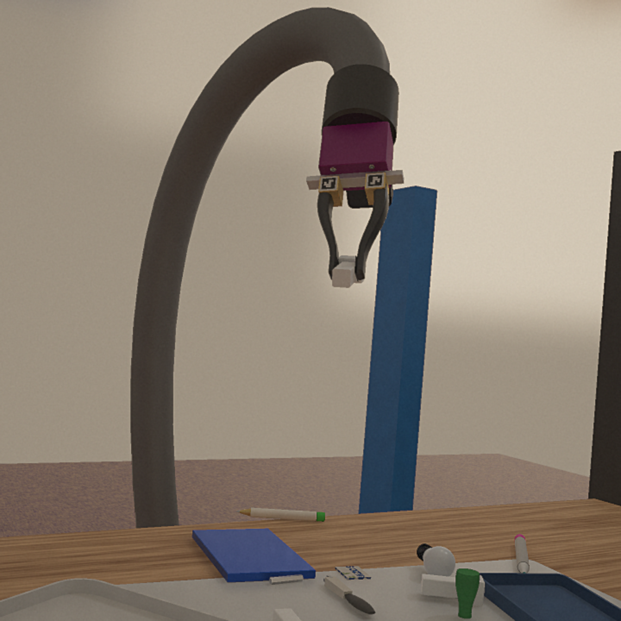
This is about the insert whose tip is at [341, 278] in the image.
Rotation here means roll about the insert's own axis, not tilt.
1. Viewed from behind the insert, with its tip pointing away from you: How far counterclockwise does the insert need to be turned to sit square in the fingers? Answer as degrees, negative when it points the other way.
-6

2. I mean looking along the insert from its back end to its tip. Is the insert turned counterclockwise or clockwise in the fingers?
Counterclockwise
